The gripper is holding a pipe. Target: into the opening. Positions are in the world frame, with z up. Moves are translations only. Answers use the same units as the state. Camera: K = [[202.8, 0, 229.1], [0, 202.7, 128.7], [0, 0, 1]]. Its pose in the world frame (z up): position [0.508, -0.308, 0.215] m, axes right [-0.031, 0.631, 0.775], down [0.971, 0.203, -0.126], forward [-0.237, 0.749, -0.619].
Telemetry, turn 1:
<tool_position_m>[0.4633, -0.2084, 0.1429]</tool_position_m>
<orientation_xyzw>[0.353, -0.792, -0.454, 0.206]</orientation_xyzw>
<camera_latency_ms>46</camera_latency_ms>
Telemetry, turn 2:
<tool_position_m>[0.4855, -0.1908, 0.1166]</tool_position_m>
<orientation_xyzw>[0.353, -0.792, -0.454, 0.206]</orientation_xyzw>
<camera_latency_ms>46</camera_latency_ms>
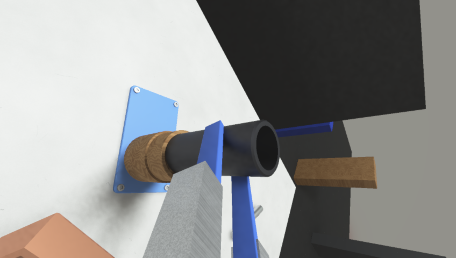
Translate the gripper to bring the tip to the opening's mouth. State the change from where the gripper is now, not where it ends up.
[0.0012, 0.0011, -0.0002]
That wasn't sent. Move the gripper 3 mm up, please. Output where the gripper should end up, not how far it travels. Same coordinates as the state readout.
[0.4855, -0.1908, 0.1196]
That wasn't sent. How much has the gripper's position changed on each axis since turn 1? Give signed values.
[0.0222, 0.0176, -0.0263]
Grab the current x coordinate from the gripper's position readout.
0.4855 m
